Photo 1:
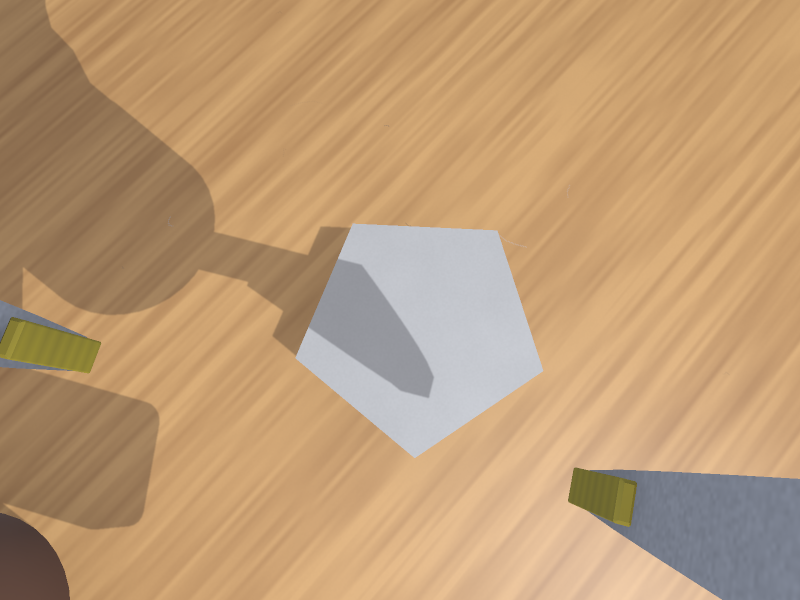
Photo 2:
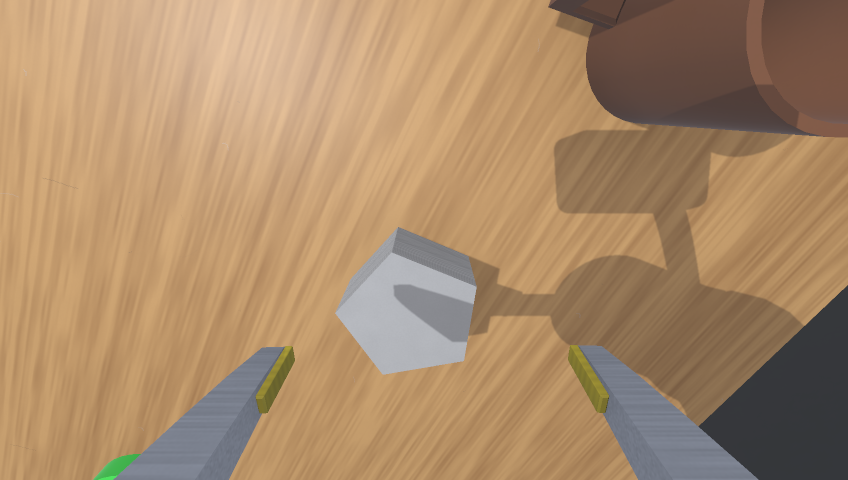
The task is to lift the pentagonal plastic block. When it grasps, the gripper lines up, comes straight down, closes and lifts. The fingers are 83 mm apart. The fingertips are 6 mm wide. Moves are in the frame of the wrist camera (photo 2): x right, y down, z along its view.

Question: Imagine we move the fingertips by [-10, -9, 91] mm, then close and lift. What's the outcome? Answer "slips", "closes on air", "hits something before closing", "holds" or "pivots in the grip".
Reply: holds

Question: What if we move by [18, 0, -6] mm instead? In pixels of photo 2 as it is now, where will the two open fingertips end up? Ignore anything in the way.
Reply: [350, 359] and [640, 358]

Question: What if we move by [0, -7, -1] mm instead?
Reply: [292, 331] and [570, 329]
